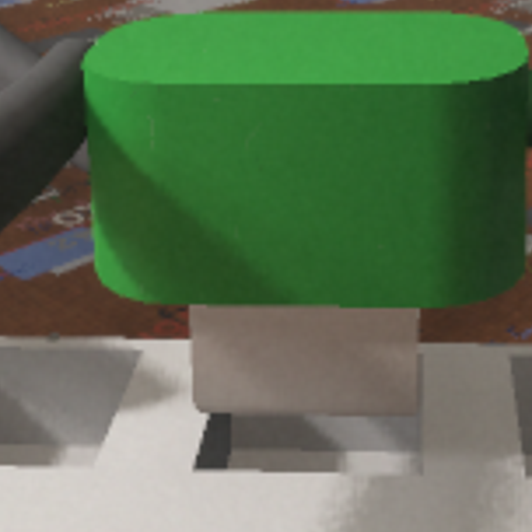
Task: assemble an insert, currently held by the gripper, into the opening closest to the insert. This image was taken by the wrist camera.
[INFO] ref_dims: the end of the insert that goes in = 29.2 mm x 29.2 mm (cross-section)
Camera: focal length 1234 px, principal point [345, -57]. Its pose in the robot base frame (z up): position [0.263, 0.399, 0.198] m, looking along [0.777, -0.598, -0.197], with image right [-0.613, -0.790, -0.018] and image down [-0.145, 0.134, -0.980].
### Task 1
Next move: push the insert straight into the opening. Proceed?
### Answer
Yes. It's lined up and straight, so guide it straight in.
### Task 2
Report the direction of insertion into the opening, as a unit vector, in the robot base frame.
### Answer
[0.00, 0.00, -1.00]
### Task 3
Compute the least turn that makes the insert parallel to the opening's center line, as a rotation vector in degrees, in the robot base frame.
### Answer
[0, 0, 0]
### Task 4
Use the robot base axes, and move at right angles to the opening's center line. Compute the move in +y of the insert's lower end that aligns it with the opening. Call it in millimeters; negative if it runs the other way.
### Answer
0
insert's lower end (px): [315, 358]
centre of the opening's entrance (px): [316, 407]
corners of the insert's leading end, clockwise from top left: [232, 309], [414, 312], [413, 417], [200, 413]
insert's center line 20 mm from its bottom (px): [312, 226]
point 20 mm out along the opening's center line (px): [313, 276]
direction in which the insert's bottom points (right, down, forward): [0.02, 0.98, 0.20]
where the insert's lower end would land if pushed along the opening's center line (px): [316, 407]
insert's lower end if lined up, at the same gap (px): [315, 358]
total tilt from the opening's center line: 0 degrees
